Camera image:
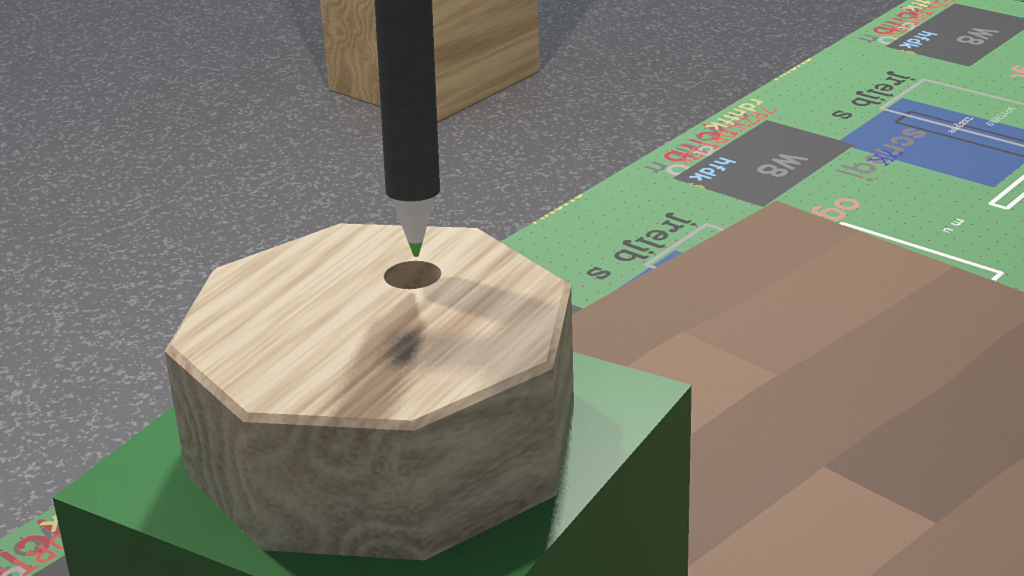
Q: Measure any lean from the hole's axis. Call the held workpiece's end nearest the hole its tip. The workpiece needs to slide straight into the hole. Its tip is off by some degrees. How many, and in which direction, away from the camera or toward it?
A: 4 degrees, toward the camera.
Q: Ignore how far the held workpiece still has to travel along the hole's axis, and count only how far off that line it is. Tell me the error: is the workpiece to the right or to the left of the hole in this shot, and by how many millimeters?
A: To the right, 1.4 millimeters
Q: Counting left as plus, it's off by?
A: -1.4 mm
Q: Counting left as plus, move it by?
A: 1.4 mm
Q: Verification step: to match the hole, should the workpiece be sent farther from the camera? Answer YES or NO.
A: YES
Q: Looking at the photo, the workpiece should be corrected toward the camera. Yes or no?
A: No
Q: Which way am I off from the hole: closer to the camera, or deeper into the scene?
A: Closer to the camera.
